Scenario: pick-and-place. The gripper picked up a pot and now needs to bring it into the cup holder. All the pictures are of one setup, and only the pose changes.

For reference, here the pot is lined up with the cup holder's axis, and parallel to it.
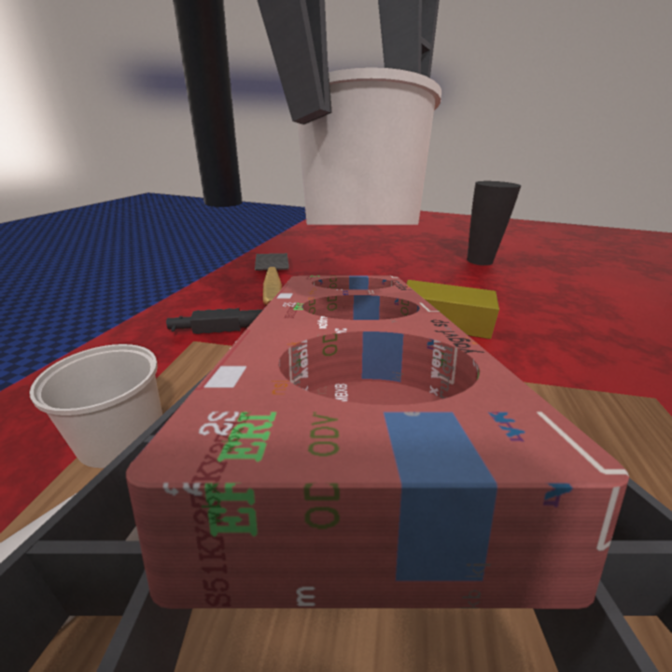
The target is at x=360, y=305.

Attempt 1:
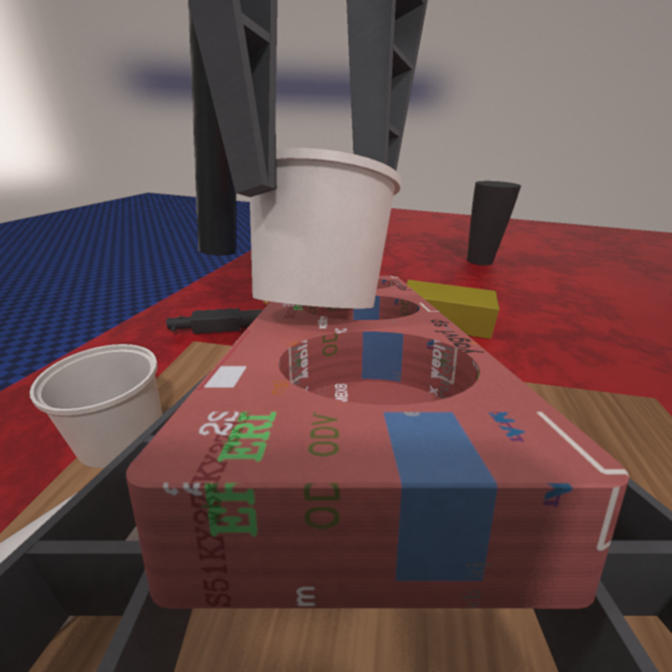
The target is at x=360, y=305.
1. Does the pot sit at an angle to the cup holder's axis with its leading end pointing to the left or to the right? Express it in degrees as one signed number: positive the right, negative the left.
-5
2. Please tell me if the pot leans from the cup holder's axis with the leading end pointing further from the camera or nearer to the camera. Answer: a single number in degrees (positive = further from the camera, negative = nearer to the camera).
-8
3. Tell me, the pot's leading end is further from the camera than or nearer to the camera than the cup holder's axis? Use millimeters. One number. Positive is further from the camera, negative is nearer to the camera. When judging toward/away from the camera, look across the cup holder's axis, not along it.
-15

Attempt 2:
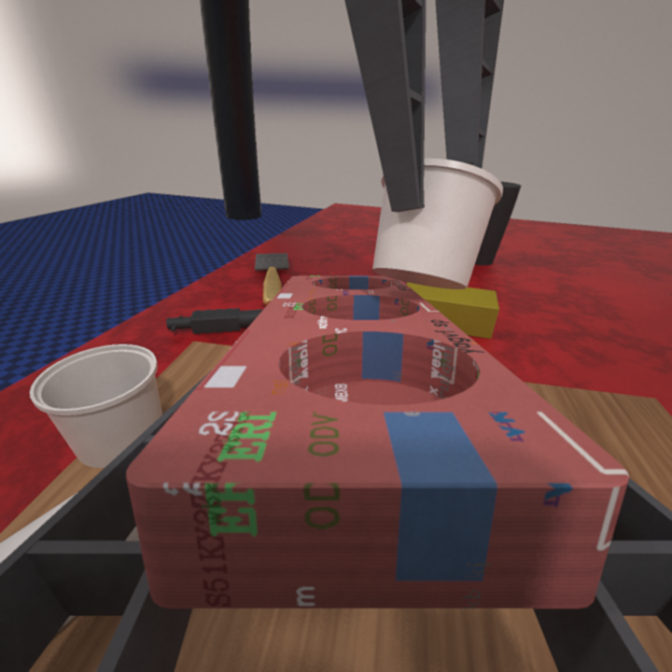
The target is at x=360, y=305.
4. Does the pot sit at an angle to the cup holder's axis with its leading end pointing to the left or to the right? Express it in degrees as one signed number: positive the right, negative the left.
-10
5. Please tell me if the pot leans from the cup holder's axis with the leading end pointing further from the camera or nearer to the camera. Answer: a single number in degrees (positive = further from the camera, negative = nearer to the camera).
-15
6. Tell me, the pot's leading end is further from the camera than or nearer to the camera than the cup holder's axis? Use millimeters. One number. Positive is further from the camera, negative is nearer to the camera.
+18

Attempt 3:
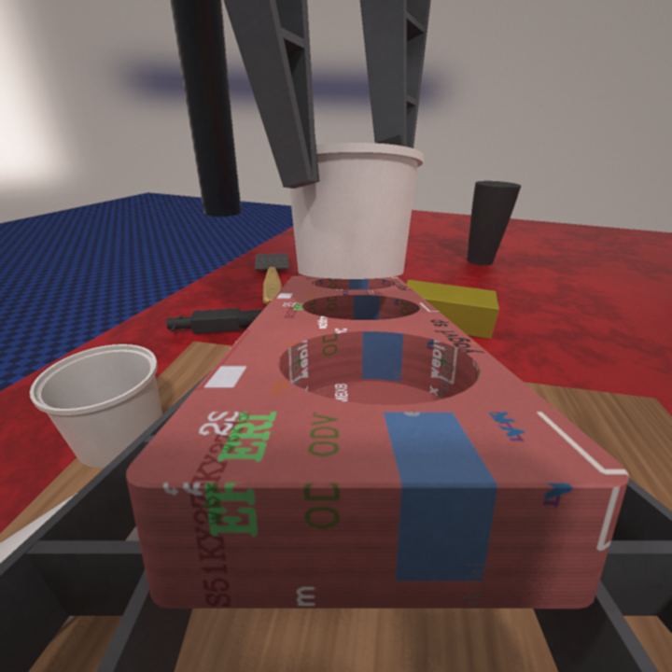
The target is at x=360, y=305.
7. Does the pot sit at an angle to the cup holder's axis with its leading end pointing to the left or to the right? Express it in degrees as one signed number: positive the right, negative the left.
0
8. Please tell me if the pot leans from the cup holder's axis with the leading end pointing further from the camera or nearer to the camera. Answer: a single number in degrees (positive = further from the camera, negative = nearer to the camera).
0
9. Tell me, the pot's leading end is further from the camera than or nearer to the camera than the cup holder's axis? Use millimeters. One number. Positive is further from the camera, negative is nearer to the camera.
+2

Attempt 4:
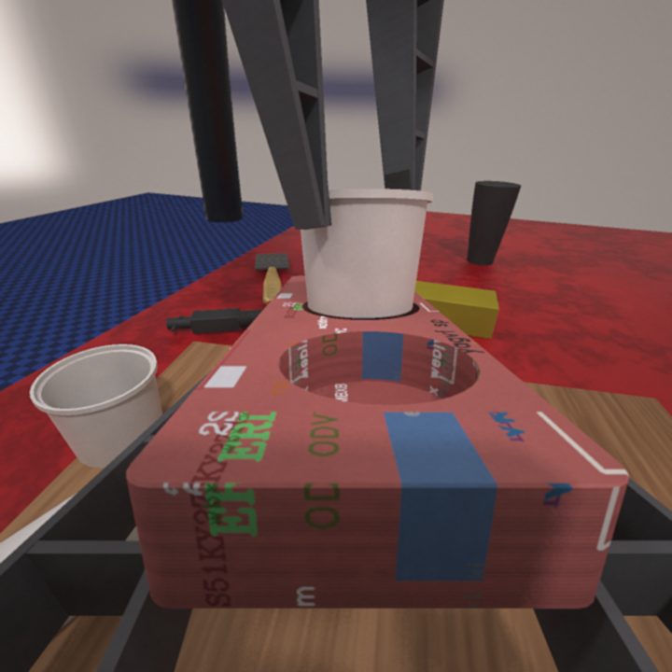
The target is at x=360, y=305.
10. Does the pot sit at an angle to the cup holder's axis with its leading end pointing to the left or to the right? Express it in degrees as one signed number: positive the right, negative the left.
0
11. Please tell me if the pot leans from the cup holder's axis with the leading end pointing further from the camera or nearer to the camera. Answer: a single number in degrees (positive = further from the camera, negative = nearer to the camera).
0
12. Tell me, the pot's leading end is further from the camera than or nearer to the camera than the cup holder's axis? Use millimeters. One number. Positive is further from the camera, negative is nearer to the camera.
0
